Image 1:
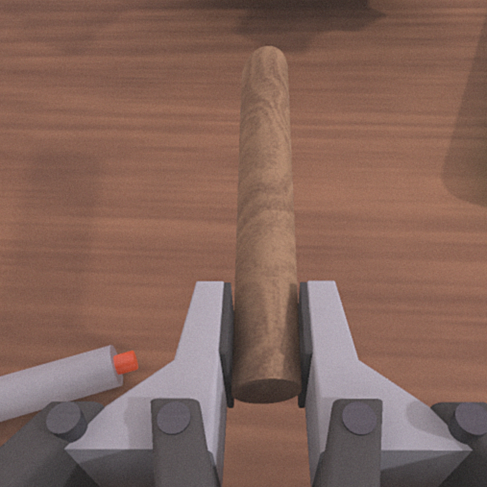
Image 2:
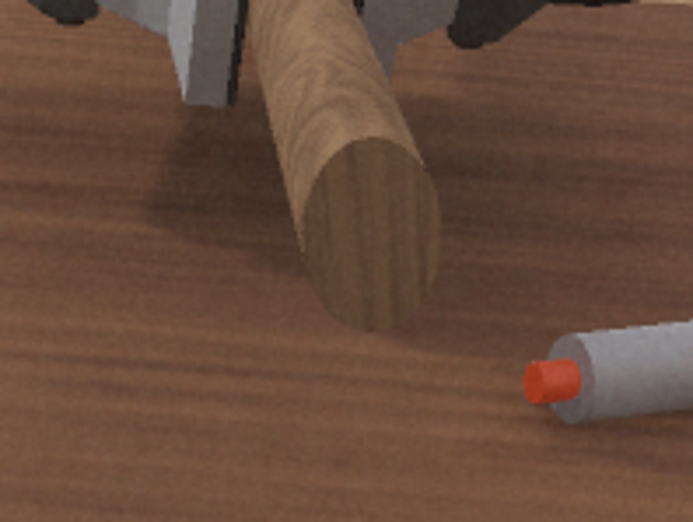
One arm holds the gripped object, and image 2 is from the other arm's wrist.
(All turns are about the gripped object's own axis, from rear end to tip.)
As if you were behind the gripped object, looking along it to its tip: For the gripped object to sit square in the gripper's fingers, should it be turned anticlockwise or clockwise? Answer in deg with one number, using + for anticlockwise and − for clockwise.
13
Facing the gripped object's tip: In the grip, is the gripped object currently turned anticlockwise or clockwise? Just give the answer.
anticlockwise
